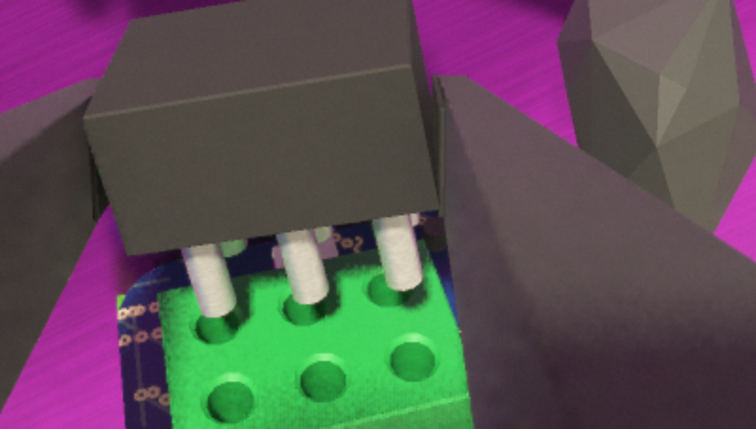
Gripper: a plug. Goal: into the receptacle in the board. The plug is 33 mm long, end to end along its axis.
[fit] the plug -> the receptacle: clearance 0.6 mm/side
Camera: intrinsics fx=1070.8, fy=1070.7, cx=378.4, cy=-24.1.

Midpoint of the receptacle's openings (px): x=313, y=339
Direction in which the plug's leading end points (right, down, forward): [0.18, 0.90, 0.39]
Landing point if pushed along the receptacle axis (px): x=315, y=309

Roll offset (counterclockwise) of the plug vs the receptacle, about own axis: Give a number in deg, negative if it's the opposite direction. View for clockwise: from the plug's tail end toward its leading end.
-14

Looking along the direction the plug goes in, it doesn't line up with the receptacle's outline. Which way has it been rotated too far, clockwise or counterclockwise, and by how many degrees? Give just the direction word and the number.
clockwise 14

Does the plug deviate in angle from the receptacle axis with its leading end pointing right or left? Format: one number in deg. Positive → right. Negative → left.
10

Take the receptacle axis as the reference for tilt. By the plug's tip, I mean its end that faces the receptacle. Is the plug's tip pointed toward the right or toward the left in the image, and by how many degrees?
Toward the right, 10°

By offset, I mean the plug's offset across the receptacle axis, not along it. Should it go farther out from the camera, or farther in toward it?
Farther in toward the camera, 5 mm.
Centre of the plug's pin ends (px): x=313, y=260

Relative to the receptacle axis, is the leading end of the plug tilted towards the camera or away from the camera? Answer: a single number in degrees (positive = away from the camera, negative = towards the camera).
-12

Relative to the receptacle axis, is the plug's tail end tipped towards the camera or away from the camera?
Away
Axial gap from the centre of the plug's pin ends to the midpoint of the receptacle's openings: 10 mm
